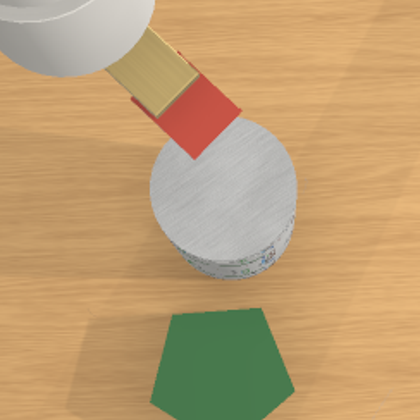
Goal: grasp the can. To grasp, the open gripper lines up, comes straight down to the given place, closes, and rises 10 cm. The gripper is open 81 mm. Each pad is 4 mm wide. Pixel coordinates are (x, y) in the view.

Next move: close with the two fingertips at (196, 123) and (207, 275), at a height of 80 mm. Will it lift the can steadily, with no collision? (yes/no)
yes
